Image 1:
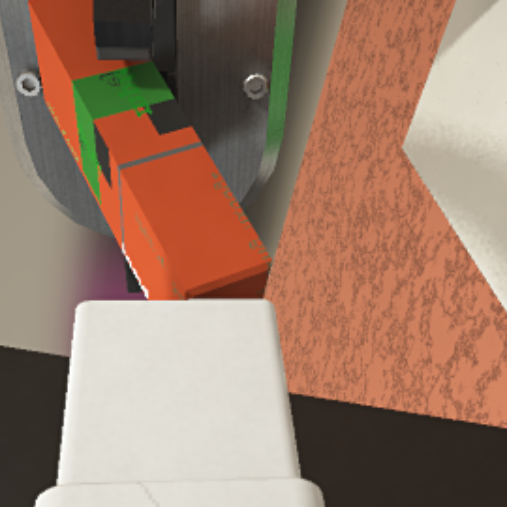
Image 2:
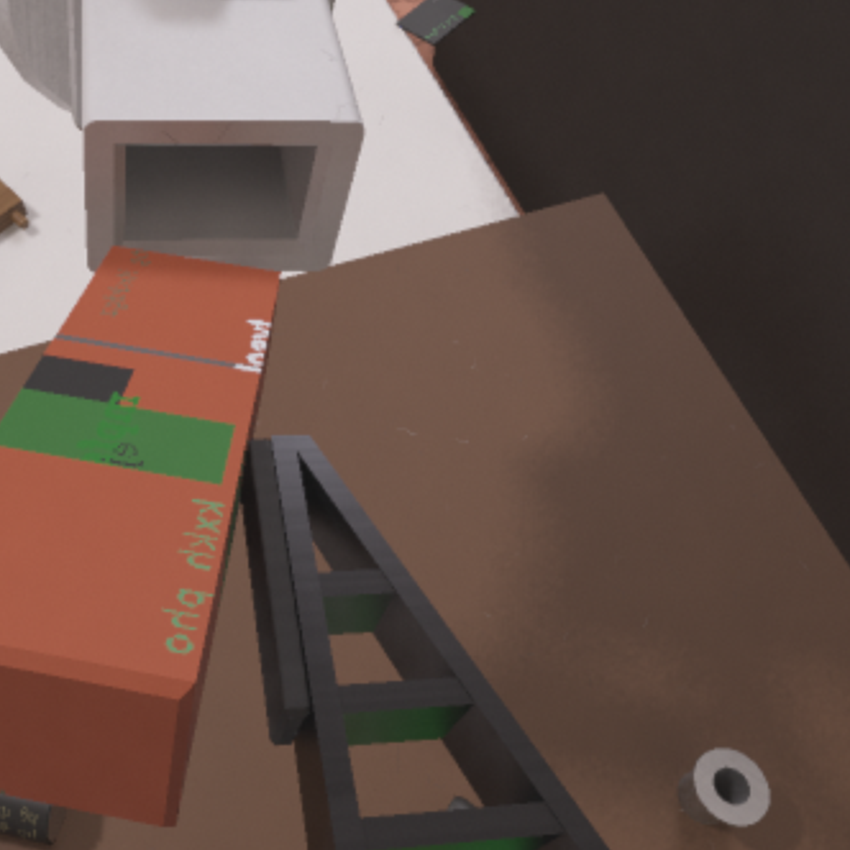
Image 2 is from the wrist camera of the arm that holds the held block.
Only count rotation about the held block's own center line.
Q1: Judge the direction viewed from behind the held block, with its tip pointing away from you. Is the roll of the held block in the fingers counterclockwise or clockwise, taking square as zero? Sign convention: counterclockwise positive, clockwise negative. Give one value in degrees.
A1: -4
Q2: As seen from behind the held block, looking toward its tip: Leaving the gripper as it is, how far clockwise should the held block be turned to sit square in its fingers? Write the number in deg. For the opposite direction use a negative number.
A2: -4
